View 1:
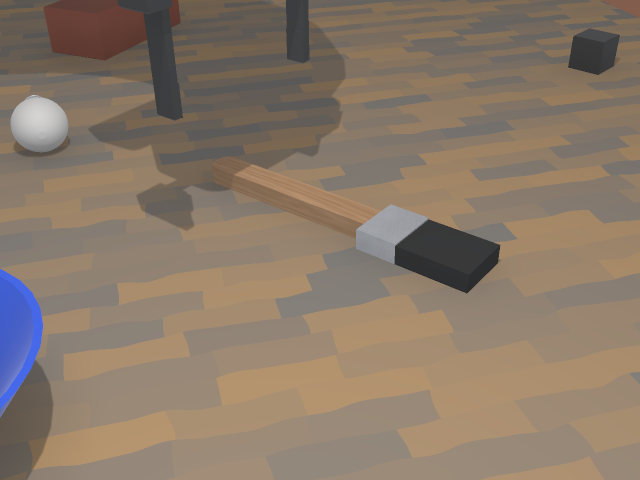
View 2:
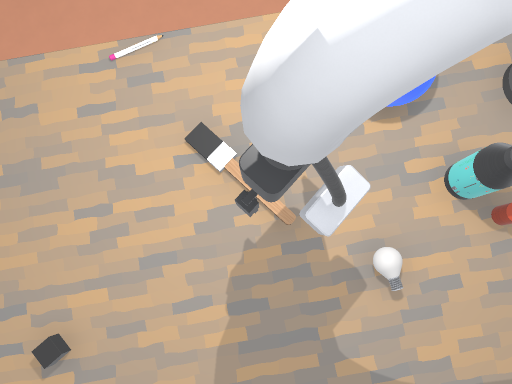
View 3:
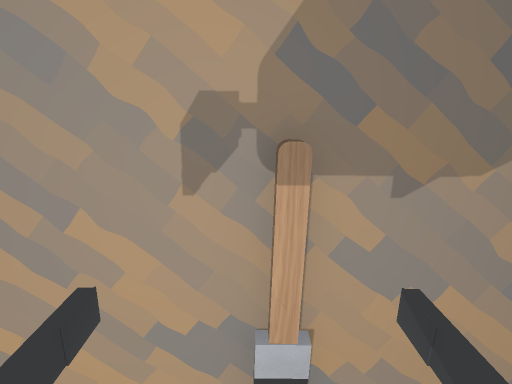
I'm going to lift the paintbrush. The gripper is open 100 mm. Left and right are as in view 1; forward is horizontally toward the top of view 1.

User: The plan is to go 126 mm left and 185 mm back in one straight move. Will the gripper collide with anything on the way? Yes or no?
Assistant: No
